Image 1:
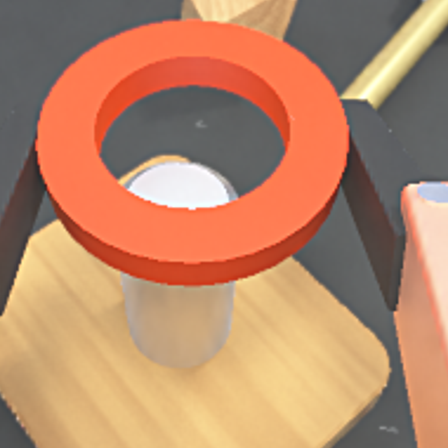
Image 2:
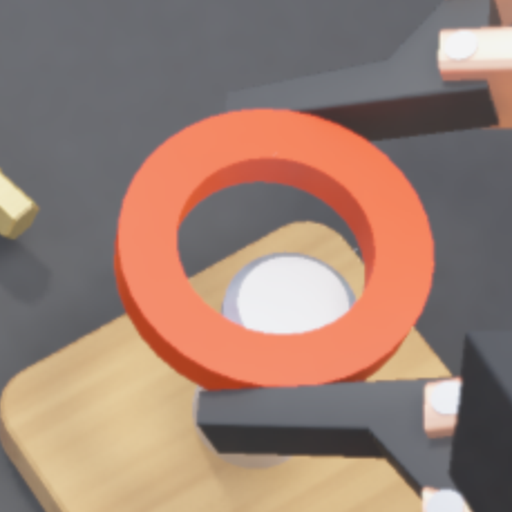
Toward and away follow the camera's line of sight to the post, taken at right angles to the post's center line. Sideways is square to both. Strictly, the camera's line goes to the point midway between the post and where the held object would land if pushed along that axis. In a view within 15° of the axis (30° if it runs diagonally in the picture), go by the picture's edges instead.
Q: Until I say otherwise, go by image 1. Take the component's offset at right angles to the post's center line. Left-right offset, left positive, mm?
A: -2.5 mm
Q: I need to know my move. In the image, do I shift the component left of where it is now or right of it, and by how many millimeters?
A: Left of it, 2.5 mm
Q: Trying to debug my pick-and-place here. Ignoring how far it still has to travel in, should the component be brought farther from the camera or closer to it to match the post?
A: Closer
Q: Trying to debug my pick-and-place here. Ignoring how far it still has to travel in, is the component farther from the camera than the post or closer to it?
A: Farther
